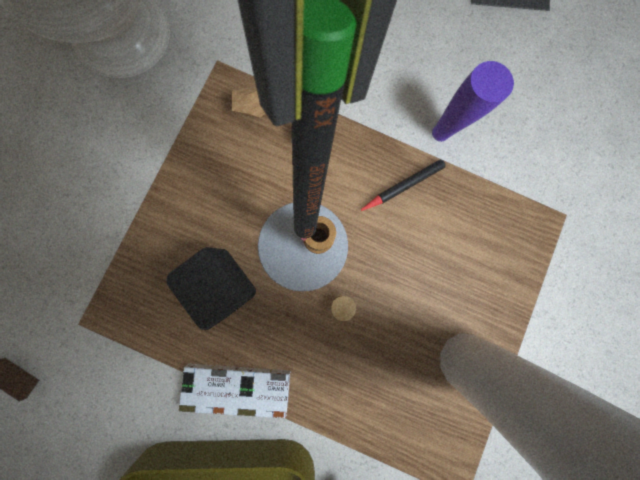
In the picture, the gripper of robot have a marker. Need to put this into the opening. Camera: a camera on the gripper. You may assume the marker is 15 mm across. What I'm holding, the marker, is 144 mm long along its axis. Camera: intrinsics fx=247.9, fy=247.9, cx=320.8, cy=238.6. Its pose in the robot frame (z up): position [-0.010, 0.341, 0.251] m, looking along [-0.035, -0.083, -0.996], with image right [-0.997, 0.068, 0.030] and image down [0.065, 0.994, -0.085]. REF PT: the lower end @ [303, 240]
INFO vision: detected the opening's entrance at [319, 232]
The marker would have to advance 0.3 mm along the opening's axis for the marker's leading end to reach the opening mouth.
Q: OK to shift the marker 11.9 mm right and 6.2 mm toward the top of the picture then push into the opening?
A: Not yet. Tilt the marker's rear end 4° left and 16° toward the bottom of the picture, pivoting on its lower end. Then make that move, and push it straight in.

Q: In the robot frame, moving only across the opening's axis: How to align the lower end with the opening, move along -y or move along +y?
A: -y

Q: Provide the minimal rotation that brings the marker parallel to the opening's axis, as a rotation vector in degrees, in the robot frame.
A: [-15, 5, 0]

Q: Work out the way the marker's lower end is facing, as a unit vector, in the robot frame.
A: [0.08, 0.26, -0.96]
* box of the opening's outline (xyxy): [309, 222, 329, 242]
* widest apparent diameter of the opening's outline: 20 px
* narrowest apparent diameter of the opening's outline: 20 px
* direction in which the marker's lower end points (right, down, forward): [-0.10, 0.35, 0.93]
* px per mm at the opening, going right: 1.3
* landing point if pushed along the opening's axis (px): [303, 240]
